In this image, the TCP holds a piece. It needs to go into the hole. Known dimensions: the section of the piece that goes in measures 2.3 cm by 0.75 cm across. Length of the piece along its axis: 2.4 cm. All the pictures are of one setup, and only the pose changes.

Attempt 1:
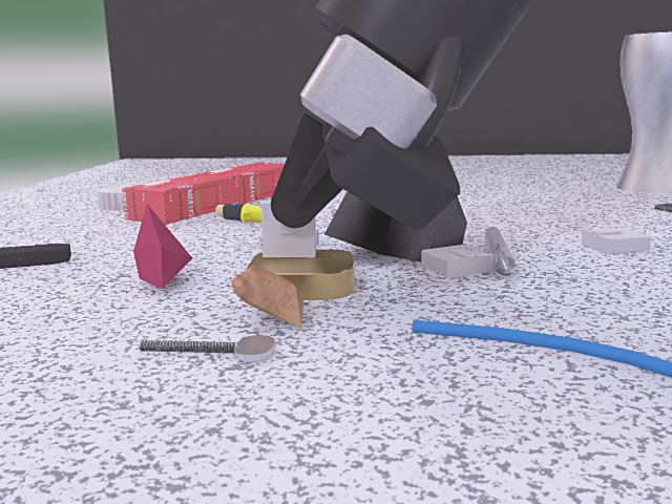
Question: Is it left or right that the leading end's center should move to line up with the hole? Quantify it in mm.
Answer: Right, 7 mm
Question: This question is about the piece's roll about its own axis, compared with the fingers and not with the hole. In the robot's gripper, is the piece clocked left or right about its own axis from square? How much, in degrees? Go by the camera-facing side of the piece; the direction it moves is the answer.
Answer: 0.0°
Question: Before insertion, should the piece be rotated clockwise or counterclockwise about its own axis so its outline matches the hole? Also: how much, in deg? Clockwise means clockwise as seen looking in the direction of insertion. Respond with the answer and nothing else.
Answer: Clockwise, 3.0°
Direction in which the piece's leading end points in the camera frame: [-0.01, 0.97, 0.24]

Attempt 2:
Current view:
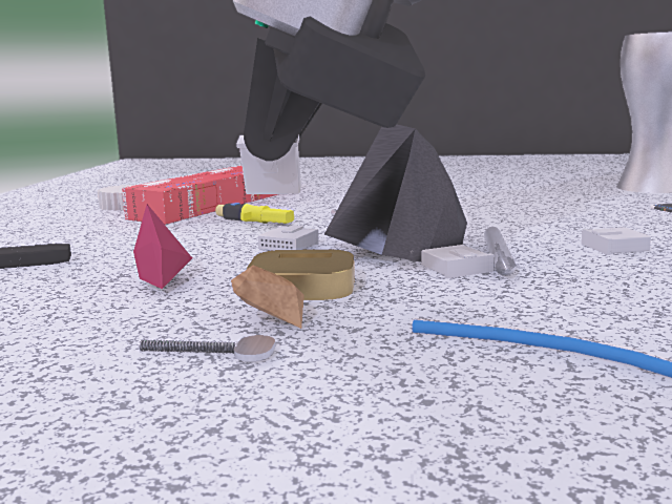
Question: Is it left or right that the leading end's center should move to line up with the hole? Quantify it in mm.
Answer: Right, 12 mm
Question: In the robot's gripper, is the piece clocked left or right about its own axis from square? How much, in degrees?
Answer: 0.0°
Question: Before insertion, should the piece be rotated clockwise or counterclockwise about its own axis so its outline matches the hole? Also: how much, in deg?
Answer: Counterclockwise, 1.5°
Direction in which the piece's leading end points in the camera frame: [0.05, 0.83, 0.56]

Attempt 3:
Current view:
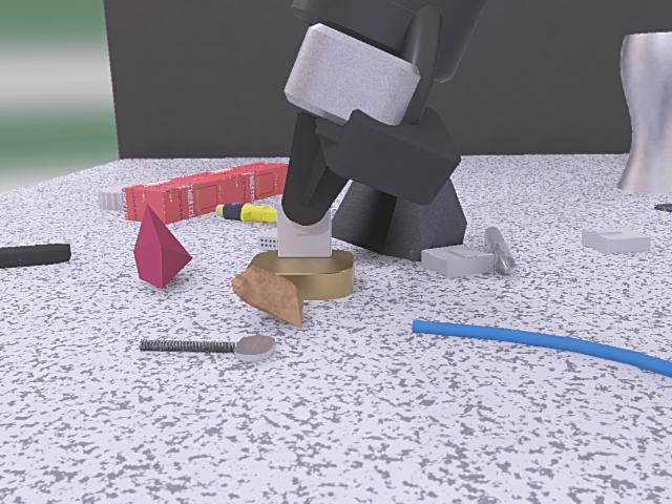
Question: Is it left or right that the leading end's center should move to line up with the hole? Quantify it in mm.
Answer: 0 mm
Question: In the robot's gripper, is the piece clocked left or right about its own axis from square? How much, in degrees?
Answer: 0.0°
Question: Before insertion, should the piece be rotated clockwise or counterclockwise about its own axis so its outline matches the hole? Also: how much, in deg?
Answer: 0.0°
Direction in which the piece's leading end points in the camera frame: [0.02, 0.97, 0.25]

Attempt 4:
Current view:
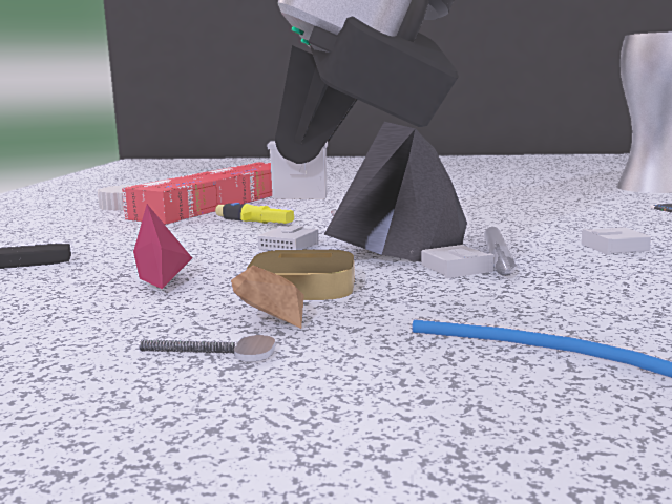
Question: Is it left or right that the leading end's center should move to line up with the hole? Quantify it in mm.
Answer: Right, 1 mm
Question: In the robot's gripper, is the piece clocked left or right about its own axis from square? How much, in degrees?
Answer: Left, 2.2°
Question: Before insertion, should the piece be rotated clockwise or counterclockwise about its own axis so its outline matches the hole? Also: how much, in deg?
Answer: Counterclockwise, 2.2°
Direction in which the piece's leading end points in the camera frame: [0.03, 0.94, 0.33]

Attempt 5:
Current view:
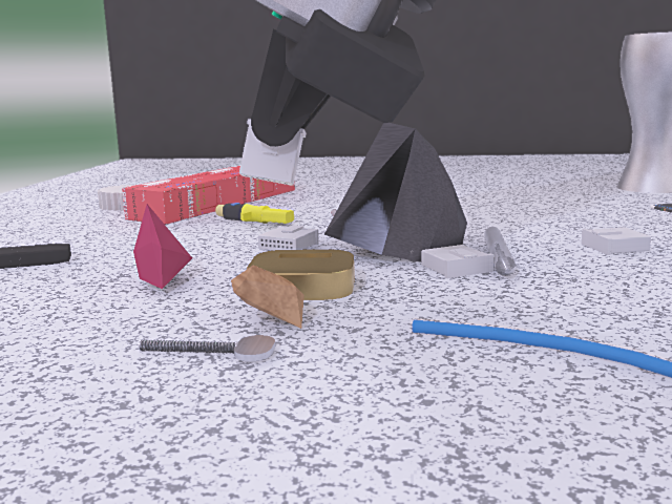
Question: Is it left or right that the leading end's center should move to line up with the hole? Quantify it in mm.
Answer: Right, 16 mm
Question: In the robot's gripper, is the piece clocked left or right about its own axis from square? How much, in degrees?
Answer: Left, 1.3°
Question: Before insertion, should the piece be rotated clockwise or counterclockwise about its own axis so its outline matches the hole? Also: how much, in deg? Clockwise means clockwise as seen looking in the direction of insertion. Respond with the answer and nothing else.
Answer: Counterclockwise, 3.8°
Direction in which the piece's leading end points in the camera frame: [-0.20, 0.98, -0.02]

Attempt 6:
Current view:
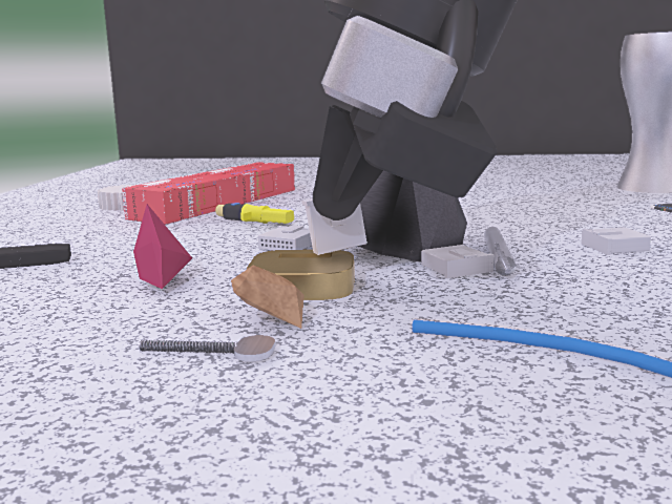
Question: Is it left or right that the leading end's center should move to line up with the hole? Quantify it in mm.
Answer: Left, 15 mm
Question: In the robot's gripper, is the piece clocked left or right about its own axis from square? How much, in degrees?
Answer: Right, 21.7°
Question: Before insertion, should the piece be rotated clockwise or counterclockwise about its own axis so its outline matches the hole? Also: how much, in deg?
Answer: Clockwise, 21.5°
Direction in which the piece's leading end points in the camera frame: [0.17, 0.96, 0.20]

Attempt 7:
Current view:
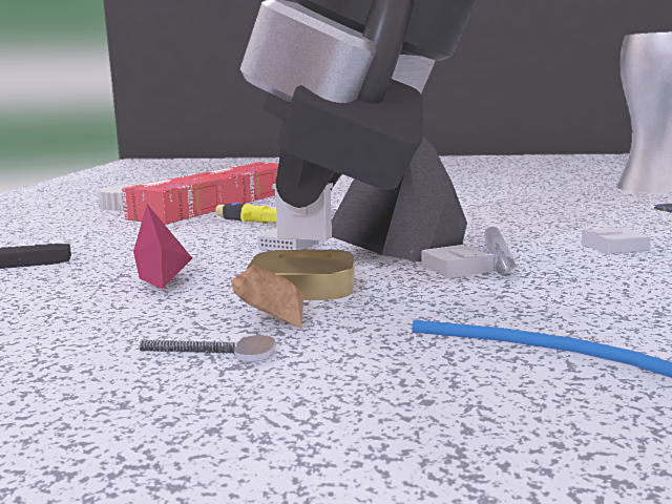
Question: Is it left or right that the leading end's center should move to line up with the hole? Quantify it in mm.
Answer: 0 mm
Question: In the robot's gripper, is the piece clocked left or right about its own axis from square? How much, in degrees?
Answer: 0.0°
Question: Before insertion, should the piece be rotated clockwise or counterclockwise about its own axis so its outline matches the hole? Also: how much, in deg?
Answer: Counterclockwise, 17.2°
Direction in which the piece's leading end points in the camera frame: [0.03, 0.97, 0.22]

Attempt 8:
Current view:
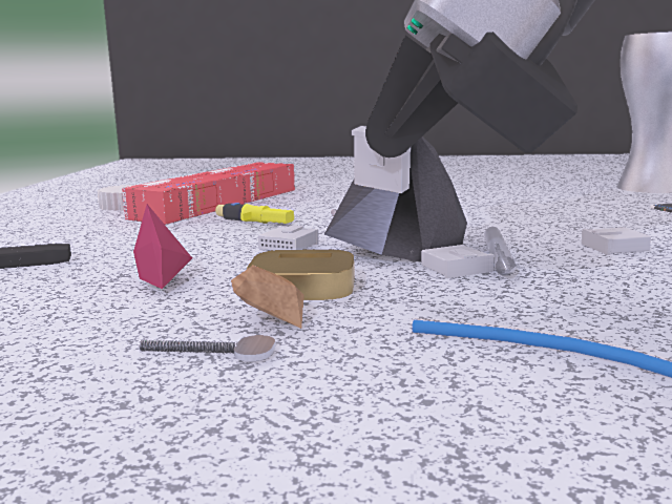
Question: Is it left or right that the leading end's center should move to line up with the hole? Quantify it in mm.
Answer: Left, 34 mm
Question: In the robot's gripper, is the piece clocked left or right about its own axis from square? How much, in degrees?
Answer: Left, 29.2°
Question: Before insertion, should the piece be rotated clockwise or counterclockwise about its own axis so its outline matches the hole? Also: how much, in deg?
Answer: Counterclockwise, 29.3°
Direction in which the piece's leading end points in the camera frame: [0.02, 0.90, 0.43]
